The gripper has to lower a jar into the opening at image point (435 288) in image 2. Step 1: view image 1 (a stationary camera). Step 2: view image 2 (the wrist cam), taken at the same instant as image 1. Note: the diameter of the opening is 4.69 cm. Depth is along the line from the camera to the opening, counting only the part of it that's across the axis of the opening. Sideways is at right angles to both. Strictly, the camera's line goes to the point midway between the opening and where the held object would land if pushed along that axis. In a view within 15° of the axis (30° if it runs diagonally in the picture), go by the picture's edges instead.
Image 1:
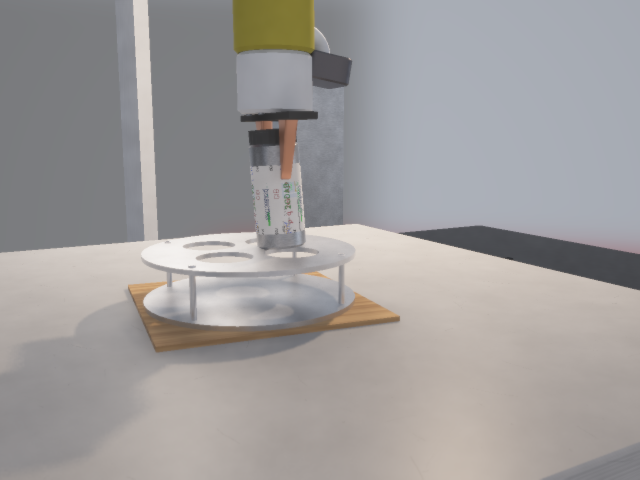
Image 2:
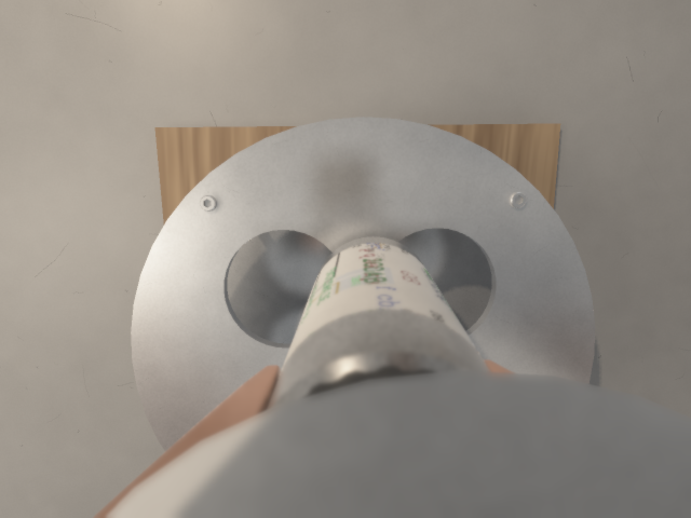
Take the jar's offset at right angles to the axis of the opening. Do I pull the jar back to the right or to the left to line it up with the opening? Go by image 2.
right
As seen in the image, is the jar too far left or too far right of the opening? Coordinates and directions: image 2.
Too far left
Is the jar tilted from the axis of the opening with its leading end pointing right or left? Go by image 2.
right
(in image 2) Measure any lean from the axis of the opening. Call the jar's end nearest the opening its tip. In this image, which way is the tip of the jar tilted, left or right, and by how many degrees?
Right, 4 degrees
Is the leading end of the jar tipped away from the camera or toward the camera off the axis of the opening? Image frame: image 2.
toward
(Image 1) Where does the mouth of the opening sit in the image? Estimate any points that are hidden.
x=291, y=252
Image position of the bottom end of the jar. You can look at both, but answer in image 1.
x=281, y=245
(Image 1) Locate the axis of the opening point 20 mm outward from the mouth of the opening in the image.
x=291, y=228
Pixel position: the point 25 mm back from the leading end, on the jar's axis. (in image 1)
x=279, y=217
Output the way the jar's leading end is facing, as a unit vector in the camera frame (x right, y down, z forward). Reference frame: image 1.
[0.07, 0.99, 0.15]
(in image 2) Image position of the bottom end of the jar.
x=372, y=291
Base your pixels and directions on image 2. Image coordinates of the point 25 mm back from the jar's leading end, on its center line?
x=374, y=317
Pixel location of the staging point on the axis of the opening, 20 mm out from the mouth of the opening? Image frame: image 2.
x=449, y=304
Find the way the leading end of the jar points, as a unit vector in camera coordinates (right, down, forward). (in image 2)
[0.04, -0.23, 0.97]
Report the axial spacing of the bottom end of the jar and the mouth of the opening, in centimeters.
0.2 cm
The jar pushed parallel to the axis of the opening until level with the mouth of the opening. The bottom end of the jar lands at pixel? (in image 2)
x=372, y=290
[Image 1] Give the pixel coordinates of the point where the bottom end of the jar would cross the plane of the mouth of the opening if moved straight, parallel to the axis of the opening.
x=281, y=247
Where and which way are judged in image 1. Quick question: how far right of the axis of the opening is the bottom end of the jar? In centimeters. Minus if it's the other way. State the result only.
-0.8
